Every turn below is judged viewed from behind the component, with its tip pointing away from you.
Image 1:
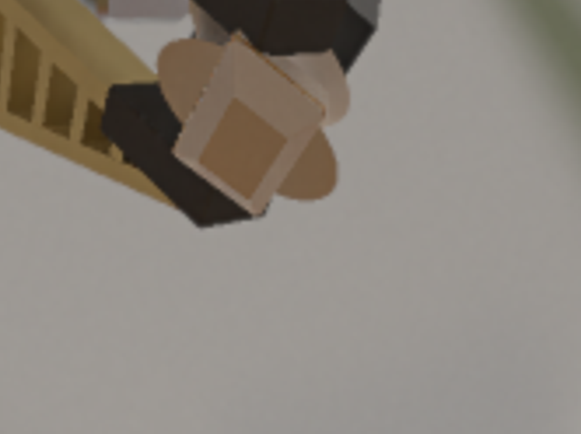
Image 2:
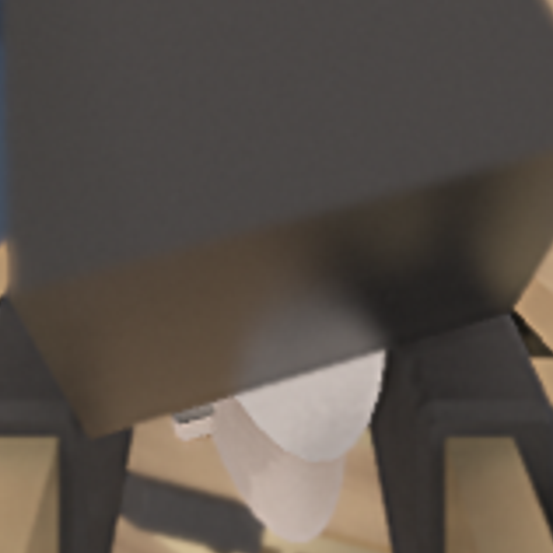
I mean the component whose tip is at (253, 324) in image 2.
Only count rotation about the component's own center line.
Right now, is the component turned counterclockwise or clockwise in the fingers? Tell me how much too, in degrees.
counterclockwise, 13.8 deg

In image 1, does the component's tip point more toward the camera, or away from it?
toward

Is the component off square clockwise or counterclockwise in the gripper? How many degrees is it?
counterclockwise, 13.8 deg
